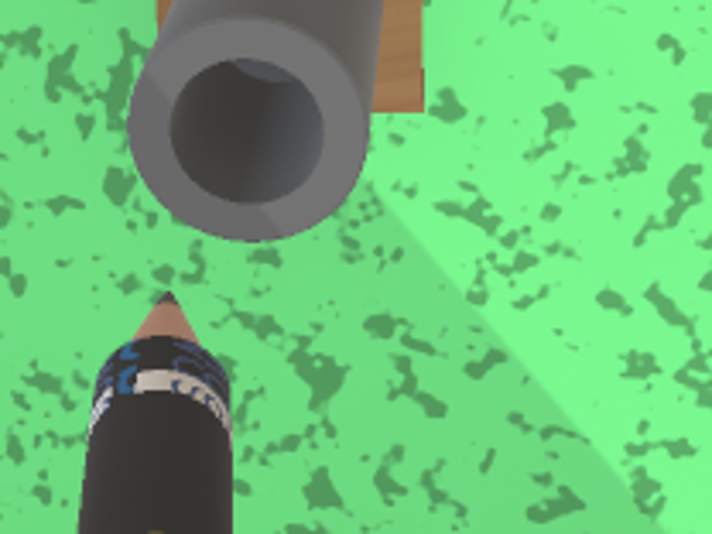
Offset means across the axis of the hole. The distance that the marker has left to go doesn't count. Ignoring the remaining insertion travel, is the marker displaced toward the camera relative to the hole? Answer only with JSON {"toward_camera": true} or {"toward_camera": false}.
{"toward_camera": false}

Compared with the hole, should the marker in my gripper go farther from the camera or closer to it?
It should go closer to the camera.

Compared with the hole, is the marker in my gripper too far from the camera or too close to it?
It's too far from the camera.

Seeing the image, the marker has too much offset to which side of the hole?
The left

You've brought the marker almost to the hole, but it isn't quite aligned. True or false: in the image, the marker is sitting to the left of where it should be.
True

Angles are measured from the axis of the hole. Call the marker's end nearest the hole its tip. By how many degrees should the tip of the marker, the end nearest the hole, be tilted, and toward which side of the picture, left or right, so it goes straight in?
7° to the right

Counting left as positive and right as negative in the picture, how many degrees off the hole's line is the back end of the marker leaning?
-7°

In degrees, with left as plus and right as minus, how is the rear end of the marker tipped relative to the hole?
-7°
